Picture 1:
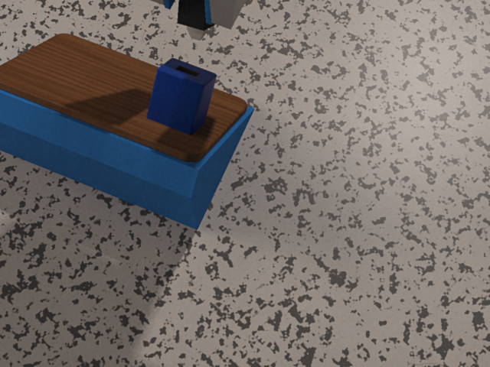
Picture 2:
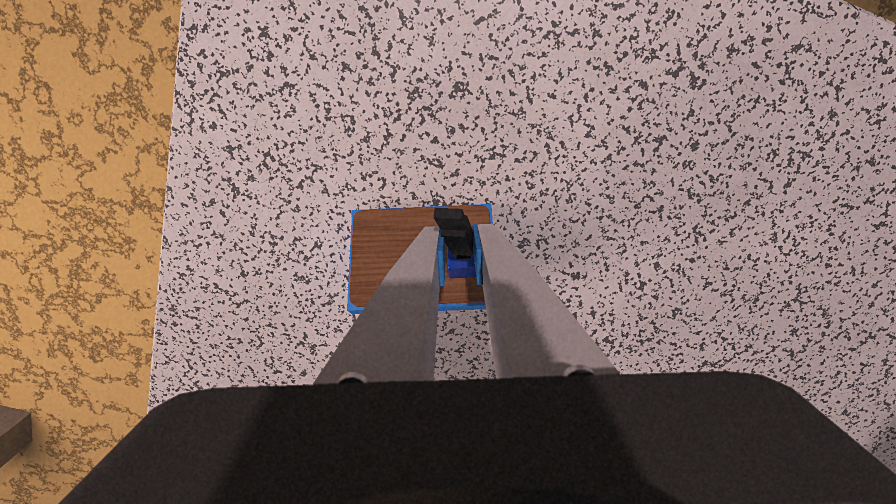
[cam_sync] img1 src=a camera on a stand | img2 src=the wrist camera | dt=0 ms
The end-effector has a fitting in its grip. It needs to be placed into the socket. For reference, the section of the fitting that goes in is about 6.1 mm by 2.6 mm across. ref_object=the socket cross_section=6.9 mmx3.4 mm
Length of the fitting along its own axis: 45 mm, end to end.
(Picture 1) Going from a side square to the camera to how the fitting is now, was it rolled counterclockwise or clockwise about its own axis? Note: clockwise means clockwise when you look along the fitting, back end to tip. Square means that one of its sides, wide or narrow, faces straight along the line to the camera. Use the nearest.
clockwise

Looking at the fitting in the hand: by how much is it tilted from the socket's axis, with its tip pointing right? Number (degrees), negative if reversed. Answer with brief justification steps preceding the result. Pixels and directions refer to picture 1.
Tip at (196, 39)
10 mm back along its center line: (198, 8)
If it were straight, that would be at (203, 9)
The difference has a component of 4.9 px left
At about 3.29 px/mm, that's 4.9 / 3.29 = 1.5 mm
Its back end leans asin(1.5 / 10) = 9° that way, so its tip points right
=> 9

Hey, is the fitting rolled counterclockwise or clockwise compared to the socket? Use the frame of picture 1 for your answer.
clockwise

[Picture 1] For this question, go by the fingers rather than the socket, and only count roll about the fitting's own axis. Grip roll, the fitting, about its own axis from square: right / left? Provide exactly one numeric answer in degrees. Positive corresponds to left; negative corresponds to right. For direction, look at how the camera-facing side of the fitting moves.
9
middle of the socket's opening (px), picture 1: (187, 71)
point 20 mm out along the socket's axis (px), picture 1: (201, 12)
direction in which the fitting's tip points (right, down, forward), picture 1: [-0.10, 0.87, 0.49]
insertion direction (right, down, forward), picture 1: [-0.25, 0.84, 0.48]
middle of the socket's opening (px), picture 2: (464, 255)
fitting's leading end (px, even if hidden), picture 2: (465, 249)
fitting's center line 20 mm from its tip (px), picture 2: (458, 235)
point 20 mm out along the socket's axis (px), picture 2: (464, 240)
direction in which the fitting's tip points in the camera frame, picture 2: [0.18, 0.28, 0.94]
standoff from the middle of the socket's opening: 11.6 mm
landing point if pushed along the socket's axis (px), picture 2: (465, 257)
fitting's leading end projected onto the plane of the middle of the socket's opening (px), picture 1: (188, 72)

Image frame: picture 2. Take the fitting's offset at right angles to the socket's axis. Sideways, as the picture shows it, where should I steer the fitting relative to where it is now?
Further left

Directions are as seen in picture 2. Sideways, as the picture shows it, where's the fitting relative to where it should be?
Too far right
